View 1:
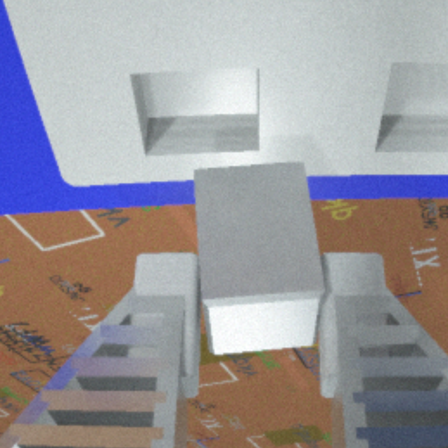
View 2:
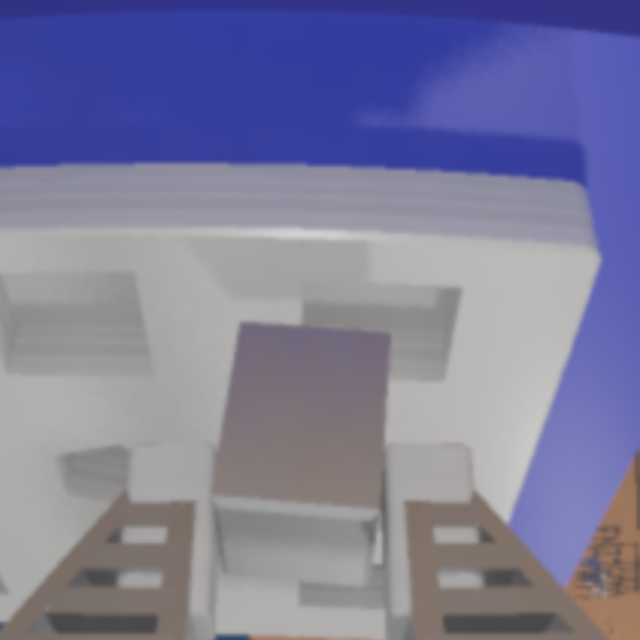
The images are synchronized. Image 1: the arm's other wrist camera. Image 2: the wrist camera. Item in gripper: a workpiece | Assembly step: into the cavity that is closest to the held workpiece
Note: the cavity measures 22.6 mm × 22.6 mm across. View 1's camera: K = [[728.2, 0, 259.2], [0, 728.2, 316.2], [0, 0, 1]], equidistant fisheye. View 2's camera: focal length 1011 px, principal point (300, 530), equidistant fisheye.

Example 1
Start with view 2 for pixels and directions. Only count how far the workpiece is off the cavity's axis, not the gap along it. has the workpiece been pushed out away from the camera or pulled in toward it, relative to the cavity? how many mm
pulled in toward the camera, 8.5 mm

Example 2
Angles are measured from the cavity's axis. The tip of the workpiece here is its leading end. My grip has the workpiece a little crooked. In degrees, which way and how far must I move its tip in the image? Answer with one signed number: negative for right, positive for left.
3.1°

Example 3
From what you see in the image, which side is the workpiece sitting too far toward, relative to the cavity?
The left

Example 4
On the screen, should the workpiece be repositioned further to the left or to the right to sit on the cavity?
It should be repositioned further to the right.
